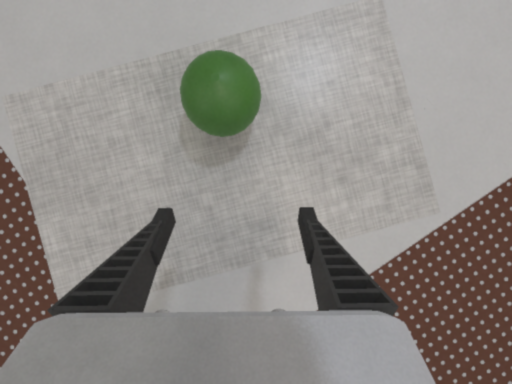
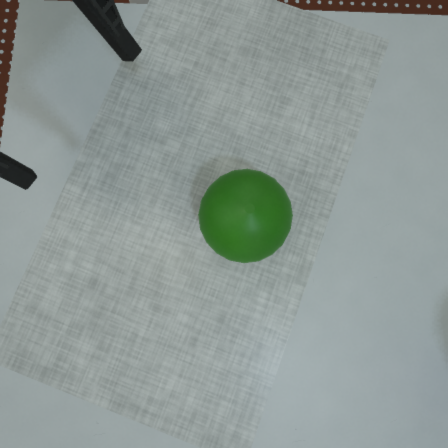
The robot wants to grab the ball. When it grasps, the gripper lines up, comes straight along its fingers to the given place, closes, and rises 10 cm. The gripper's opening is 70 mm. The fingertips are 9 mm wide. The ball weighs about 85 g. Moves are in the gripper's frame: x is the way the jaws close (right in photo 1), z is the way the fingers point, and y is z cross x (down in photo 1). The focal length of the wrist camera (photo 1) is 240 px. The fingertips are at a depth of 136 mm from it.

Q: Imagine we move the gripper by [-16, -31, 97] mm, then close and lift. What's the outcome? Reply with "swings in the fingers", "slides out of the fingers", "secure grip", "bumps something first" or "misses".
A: secure grip

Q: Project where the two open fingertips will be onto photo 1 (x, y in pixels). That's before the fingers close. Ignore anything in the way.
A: [179, 110] and [264, 109]
